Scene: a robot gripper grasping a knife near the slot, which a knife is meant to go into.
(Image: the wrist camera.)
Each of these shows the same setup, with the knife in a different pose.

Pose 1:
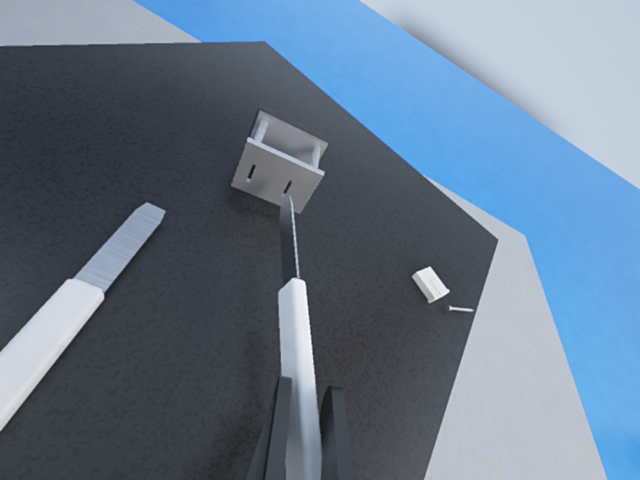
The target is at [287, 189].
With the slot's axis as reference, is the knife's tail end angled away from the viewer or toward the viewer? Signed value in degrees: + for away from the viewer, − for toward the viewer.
2
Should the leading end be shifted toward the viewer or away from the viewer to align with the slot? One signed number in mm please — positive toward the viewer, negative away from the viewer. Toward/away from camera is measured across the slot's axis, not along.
-7.3
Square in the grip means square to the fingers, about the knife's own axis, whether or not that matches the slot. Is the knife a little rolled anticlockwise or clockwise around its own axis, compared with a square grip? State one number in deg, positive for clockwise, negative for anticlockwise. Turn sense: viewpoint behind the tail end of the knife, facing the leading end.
20
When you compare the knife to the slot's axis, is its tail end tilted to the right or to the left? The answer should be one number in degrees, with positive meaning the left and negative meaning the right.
-12
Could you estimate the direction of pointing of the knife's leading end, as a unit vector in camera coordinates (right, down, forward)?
[-0.11, -0.78, 0.61]

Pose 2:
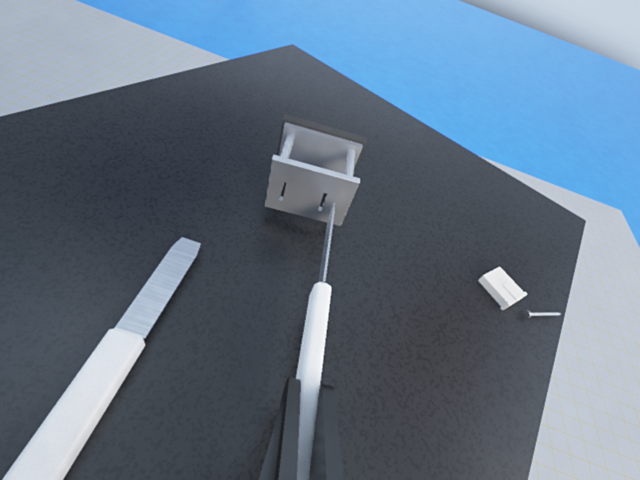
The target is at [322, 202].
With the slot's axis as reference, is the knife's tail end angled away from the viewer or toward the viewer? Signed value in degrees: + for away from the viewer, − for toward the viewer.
0
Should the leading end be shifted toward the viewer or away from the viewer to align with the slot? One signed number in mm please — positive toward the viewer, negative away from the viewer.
3.3
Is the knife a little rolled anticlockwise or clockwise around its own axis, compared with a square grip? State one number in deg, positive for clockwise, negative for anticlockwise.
0
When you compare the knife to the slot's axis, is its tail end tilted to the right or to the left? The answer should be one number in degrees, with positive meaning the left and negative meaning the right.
0
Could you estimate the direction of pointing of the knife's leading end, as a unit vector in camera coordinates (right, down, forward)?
[0.12, -0.75, 0.65]

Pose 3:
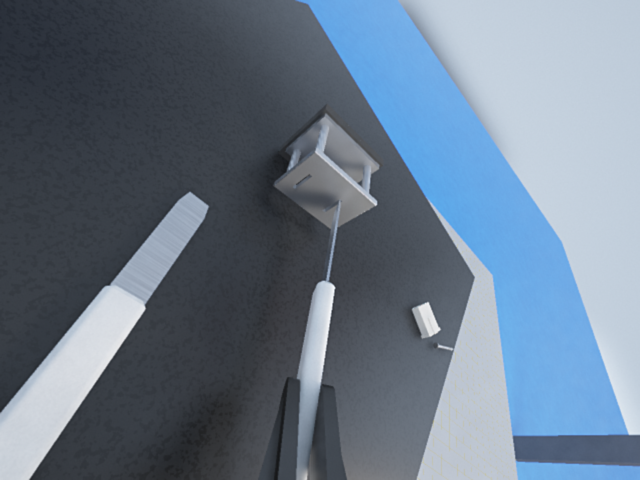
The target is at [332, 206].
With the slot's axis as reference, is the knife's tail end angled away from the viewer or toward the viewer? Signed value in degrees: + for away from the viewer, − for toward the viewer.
0
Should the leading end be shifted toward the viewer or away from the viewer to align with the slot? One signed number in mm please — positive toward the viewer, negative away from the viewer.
-3.6
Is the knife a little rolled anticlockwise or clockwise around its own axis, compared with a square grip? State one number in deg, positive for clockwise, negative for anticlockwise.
0
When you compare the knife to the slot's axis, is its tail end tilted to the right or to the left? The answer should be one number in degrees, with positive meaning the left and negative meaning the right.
0
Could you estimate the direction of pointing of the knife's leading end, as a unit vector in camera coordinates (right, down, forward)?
[0.15, -0.77, 0.62]

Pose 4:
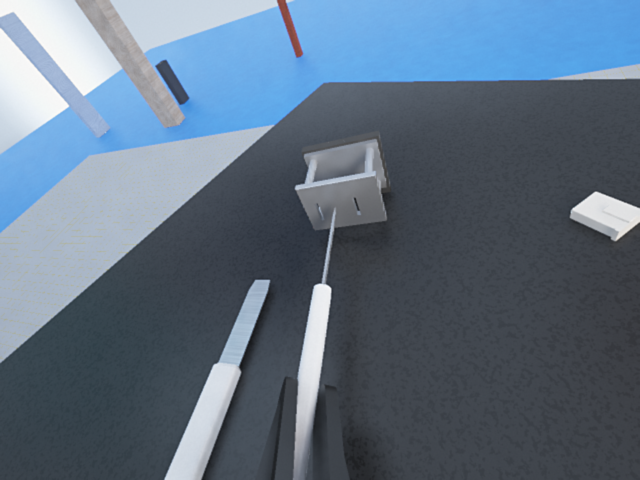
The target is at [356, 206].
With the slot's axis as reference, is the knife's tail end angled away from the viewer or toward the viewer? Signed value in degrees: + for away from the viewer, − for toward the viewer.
-2
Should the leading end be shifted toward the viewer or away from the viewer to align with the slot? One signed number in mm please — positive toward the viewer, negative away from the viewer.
0.0
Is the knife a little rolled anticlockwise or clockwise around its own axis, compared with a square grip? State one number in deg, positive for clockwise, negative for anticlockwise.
-13
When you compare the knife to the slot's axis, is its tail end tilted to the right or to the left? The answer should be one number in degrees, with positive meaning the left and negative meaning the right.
1
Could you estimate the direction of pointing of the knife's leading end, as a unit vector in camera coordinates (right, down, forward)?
[0.14, -0.72, 0.68]

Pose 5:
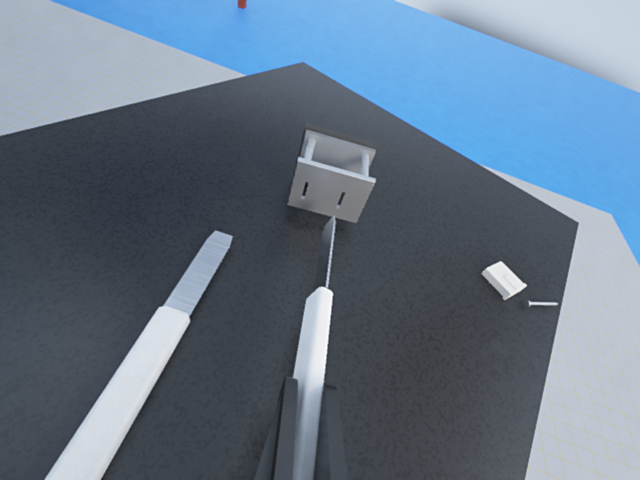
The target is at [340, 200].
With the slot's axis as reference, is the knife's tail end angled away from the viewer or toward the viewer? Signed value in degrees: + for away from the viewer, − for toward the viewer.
-3
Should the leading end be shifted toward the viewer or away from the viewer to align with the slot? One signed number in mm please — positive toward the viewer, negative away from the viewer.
0.8
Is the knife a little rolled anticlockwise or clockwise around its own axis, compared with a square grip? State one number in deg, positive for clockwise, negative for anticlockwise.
17
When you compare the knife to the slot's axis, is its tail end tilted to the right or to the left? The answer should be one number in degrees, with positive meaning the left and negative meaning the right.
0
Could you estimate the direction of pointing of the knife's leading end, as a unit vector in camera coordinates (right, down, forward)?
[0.11, -0.69, 0.72]

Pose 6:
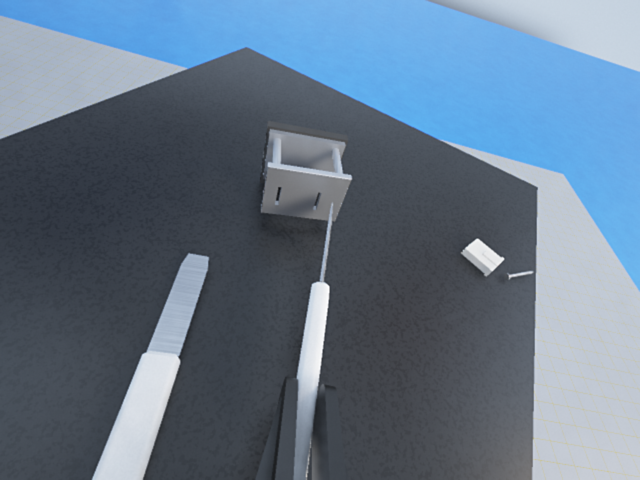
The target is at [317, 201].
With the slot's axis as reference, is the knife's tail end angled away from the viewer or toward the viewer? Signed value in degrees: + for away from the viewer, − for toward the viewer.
-2
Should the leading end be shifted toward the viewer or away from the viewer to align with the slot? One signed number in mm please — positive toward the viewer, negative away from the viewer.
-2.7
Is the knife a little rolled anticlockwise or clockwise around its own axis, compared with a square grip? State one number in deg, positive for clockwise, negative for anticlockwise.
-13
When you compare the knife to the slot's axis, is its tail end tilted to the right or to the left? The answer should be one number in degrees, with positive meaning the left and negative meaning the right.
10
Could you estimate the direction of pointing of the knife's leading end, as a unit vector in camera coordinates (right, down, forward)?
[0.12, -0.75, 0.65]
